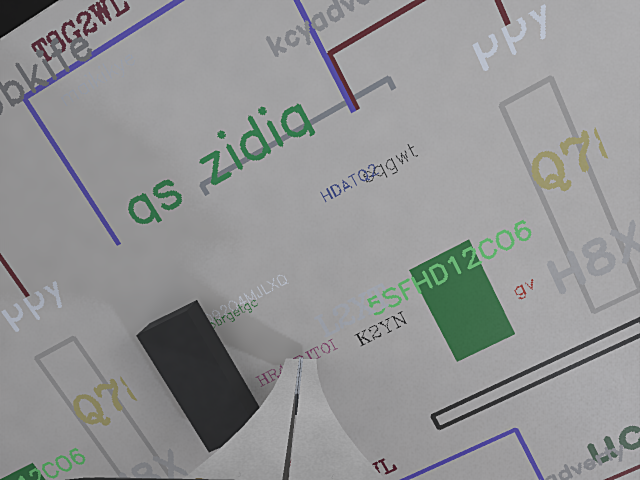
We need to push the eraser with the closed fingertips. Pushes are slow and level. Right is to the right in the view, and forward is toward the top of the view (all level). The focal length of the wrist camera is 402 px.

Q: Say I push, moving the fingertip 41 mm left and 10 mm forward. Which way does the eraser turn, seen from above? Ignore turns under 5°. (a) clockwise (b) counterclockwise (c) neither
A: b

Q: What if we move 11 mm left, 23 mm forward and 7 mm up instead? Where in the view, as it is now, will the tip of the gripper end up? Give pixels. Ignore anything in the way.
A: (271, 321)

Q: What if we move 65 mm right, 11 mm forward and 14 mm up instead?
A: (471, 359)

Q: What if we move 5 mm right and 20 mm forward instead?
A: (312, 323)
